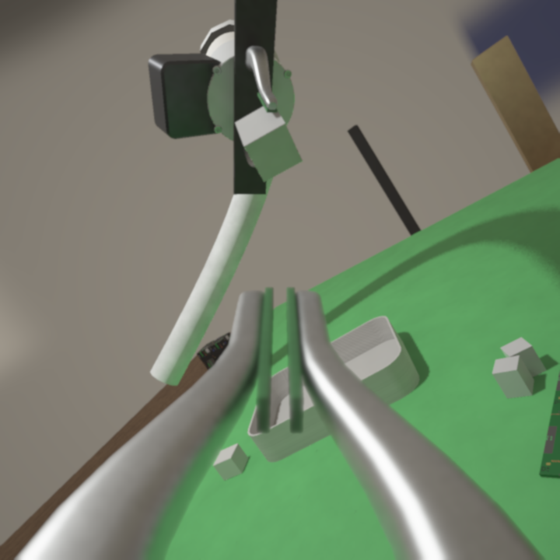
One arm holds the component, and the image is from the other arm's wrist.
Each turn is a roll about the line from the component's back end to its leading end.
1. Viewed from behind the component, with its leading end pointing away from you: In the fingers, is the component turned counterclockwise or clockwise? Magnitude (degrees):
Clockwise, 30 degrees
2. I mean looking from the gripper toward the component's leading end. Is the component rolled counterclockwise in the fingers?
No
